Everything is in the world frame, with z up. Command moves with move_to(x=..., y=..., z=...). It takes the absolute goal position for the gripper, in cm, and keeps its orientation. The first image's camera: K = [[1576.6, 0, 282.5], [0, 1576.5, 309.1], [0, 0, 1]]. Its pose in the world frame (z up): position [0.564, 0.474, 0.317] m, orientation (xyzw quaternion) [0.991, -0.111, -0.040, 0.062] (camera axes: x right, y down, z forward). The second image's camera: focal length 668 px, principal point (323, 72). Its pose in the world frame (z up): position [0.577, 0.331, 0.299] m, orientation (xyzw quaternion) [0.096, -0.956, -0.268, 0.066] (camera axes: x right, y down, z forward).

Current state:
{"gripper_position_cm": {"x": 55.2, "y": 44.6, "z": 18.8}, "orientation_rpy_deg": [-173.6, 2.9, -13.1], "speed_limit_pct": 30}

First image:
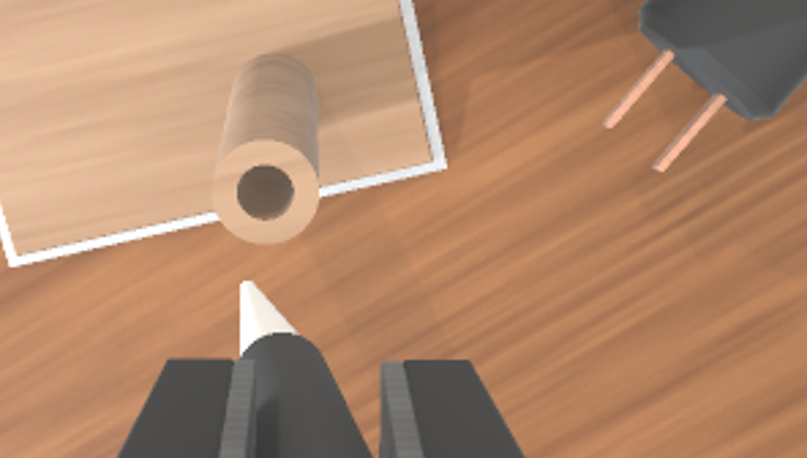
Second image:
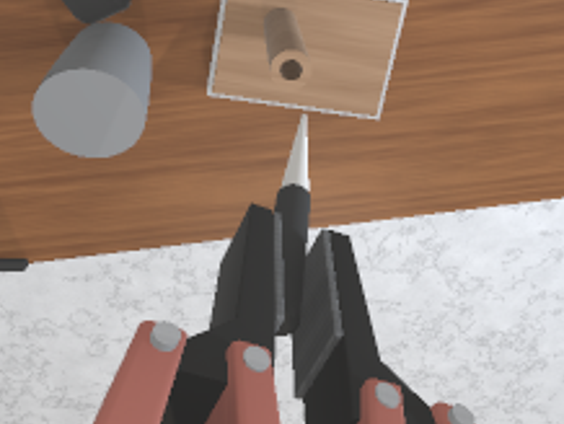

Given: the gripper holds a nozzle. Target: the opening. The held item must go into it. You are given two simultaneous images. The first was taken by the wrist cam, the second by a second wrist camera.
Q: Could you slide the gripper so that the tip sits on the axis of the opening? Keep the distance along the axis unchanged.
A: move_to(x=55.3, y=44.5, z=18.8)
